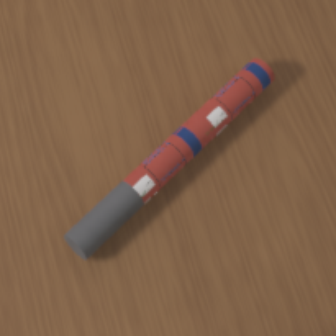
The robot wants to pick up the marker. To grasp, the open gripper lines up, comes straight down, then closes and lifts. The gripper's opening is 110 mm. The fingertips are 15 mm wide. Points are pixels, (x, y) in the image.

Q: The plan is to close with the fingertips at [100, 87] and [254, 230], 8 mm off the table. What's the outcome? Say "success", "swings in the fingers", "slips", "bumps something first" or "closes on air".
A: success
